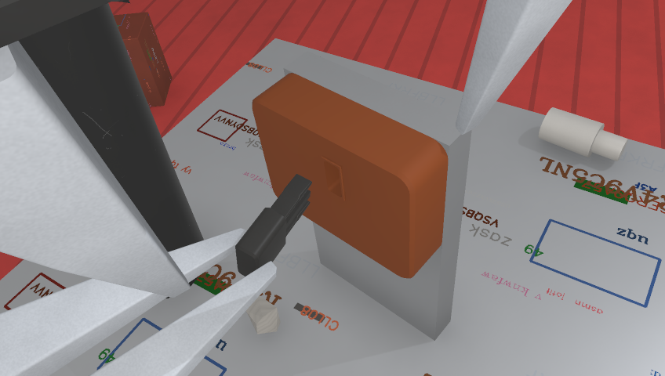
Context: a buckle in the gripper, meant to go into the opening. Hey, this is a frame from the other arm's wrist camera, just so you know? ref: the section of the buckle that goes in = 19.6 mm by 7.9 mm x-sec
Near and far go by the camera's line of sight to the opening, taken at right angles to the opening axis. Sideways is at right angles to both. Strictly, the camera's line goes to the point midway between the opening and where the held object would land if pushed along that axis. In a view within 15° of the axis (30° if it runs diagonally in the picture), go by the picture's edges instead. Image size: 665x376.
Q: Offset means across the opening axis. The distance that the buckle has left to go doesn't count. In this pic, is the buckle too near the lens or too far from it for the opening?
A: Too near
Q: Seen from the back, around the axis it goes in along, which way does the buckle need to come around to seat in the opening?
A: Counterclockwise
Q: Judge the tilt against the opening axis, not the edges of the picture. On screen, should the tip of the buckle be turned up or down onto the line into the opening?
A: down
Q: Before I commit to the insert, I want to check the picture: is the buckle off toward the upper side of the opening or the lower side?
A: It's off toward the upper side in the picture.
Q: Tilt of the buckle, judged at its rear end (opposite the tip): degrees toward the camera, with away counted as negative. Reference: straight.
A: 6°
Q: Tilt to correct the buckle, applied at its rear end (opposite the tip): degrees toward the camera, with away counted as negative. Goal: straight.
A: -6°
